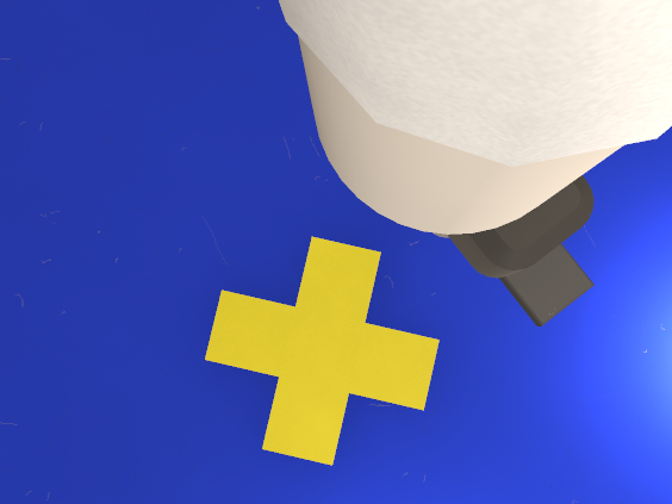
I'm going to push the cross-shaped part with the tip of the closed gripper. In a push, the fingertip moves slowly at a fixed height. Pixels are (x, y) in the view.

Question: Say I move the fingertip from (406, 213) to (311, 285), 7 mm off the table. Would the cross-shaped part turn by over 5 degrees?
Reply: Yes

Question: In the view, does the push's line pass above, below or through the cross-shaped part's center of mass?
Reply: Above it

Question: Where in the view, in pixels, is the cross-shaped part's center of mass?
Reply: (322, 349)

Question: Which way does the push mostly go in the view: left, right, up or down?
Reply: left
